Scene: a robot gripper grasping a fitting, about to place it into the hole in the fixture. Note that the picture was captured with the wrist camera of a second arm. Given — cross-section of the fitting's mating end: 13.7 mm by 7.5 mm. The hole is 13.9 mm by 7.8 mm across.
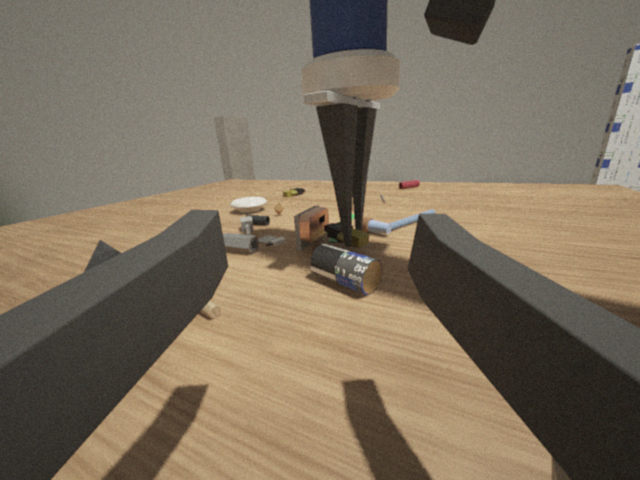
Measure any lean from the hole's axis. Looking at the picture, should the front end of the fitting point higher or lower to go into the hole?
lower

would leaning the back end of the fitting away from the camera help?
yes

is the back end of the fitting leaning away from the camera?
no

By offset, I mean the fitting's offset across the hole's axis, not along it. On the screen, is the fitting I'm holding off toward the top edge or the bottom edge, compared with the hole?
bottom

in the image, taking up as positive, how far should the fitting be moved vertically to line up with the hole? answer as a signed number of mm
+7 mm

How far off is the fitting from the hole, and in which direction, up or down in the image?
7 mm down
